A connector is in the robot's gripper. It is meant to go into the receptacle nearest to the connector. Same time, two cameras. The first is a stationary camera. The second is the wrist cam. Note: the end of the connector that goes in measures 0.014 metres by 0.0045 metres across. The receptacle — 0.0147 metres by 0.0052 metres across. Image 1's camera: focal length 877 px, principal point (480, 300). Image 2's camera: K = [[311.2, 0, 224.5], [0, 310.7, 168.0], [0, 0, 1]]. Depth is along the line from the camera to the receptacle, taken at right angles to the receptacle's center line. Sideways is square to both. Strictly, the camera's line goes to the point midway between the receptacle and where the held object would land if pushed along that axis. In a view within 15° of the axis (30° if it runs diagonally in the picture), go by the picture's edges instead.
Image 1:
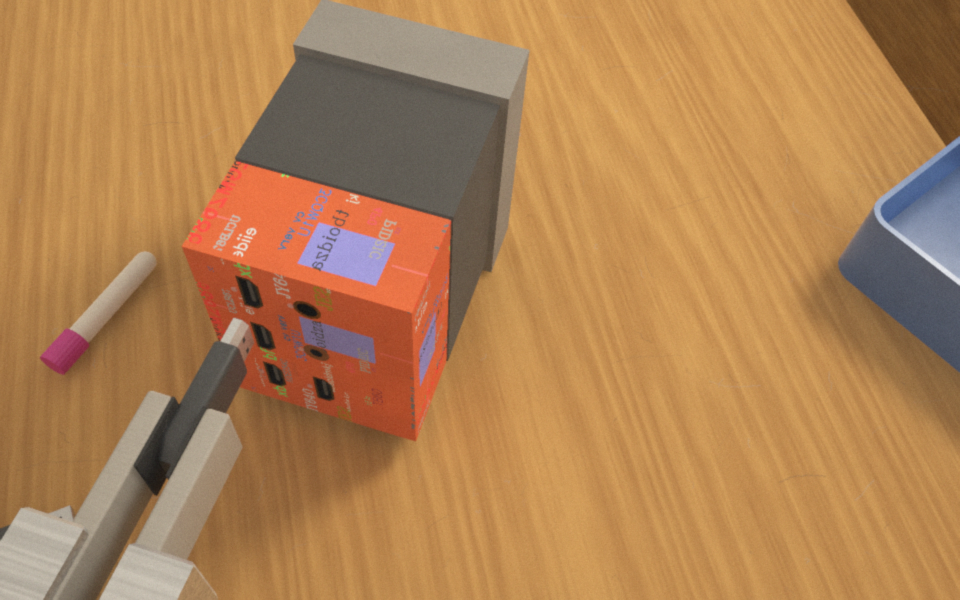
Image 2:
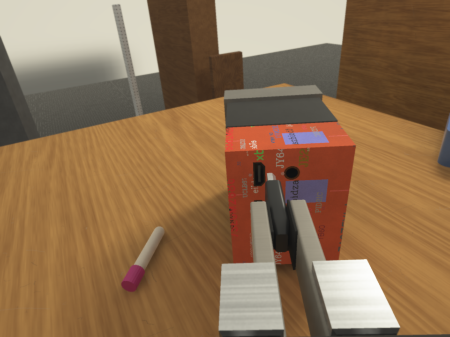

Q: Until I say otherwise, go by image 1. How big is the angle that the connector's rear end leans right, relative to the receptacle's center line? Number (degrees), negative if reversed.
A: 0
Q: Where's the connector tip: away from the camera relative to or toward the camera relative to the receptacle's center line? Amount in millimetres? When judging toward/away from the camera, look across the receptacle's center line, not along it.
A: toward, 4.3 mm
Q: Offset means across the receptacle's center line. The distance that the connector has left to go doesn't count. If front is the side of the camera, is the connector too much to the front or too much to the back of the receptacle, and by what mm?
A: Too much to the front, 4.3 mm.
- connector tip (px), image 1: (245, 331)
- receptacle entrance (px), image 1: (250, 293)
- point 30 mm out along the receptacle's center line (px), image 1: (206, 373)
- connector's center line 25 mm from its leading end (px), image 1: (206, 402)
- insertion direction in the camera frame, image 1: [0.29, -0.79, 0.54]
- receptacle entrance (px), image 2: (259, 174)
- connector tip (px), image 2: (271, 183)
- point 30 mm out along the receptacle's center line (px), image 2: (263, 204)
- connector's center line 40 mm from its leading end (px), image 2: (279, 233)
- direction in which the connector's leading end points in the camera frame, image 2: [0.03, -0.50, 0.87]
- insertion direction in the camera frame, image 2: [0.03, -0.49, 0.87]
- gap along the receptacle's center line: 14.3 mm
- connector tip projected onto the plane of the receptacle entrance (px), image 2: (268, 170)
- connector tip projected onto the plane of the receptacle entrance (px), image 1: (265, 294)
